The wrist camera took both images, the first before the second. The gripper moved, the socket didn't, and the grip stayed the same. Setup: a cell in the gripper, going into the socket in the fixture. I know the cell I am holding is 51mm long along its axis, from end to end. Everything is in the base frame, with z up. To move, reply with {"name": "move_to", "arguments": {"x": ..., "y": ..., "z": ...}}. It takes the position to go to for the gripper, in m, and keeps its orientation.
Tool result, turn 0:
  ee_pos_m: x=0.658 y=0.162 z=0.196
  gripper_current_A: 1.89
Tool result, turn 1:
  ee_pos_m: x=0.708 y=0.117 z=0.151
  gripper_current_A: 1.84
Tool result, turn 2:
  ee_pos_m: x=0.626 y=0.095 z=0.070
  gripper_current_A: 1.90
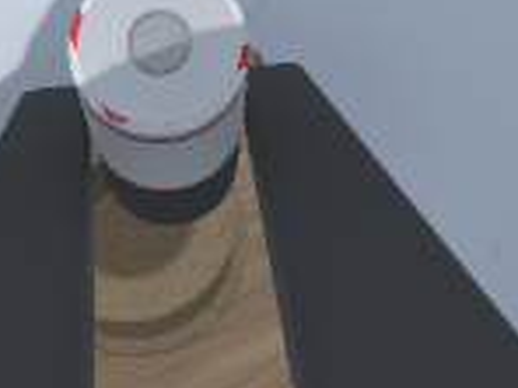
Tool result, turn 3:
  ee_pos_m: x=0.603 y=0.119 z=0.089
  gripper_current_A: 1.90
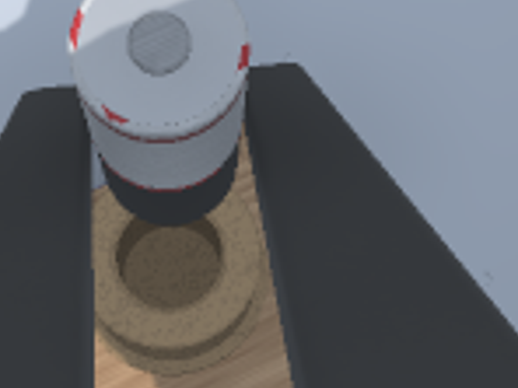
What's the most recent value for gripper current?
1.90 A

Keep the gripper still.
{"name": "move_to", "arguments": {"x": 0.603, "y": 0.119, "z": 0.089}}

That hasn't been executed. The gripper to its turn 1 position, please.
{"name": "move_to", "arguments": {"x": 0.708, "y": 0.117, "z": 0.151}}
